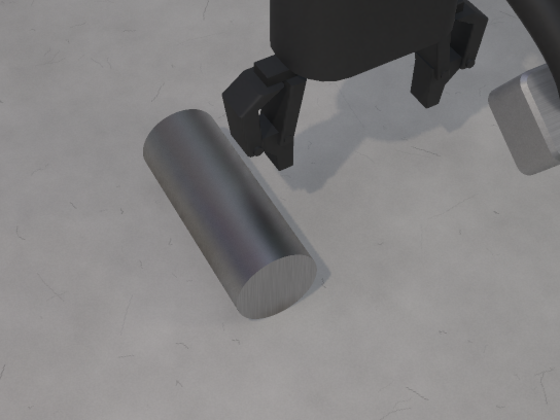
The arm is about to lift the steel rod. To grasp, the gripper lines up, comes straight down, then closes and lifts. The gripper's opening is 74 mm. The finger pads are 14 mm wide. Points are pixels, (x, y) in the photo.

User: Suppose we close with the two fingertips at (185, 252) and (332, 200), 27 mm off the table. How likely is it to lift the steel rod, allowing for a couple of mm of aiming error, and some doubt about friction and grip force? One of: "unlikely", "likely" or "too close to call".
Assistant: unlikely
